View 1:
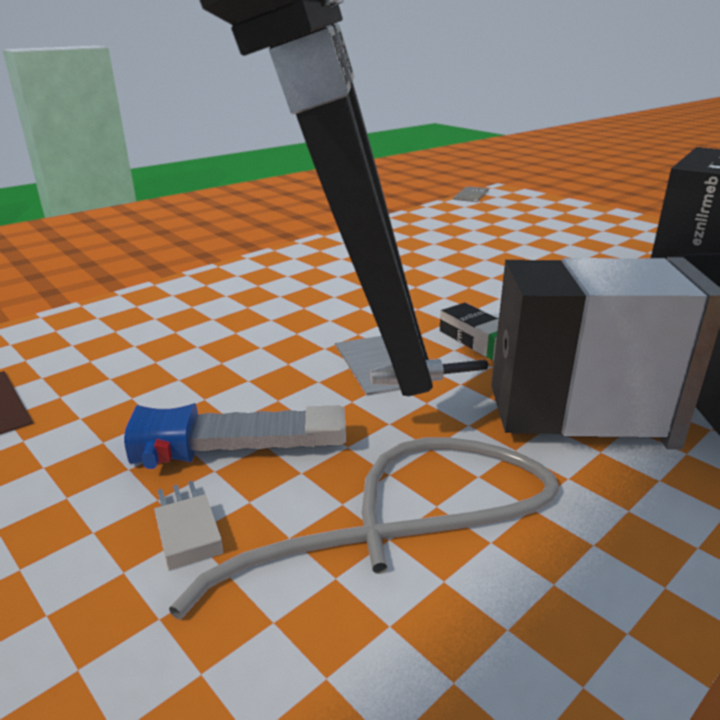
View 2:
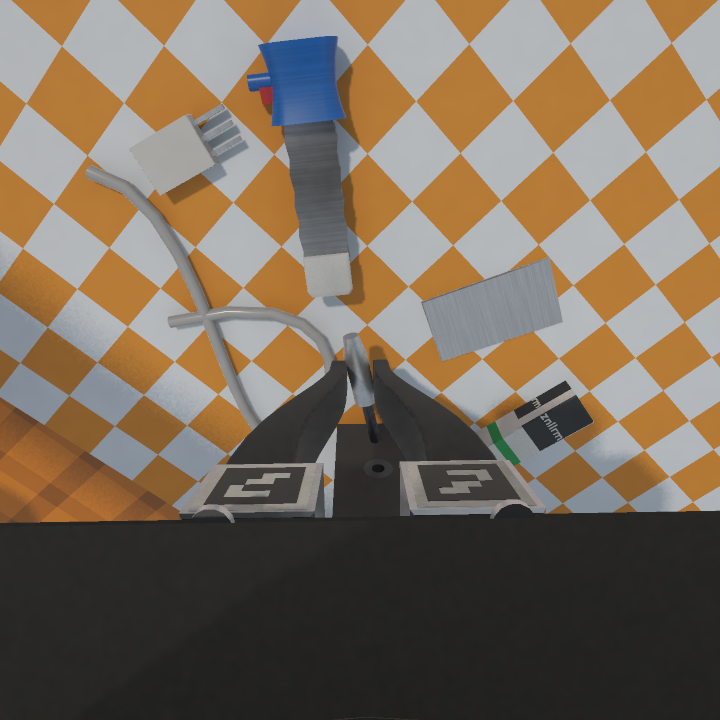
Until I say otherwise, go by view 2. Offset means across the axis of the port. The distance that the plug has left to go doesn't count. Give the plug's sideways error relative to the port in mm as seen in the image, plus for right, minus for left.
-0.9 mm

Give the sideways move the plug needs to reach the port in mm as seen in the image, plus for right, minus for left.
+0.9 mm

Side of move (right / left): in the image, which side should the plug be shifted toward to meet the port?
Right

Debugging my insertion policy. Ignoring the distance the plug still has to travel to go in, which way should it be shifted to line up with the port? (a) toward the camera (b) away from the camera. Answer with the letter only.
a

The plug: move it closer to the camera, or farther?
Closer

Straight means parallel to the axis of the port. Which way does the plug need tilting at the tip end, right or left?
Left

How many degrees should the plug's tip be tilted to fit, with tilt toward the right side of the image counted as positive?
-11°
